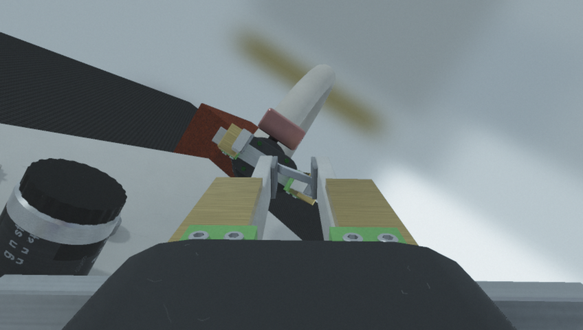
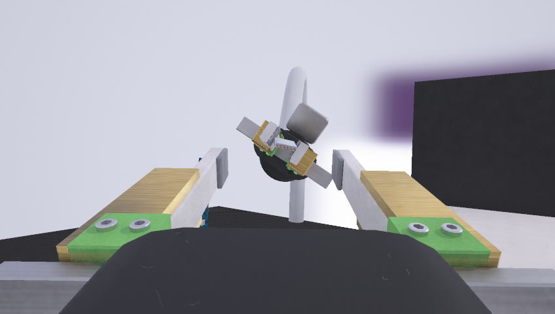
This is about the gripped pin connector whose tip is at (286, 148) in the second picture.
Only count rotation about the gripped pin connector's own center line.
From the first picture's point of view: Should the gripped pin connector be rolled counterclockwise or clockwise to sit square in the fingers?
counterclockwise
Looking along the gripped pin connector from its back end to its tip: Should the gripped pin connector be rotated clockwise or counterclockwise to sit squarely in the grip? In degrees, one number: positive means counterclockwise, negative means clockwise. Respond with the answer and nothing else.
20
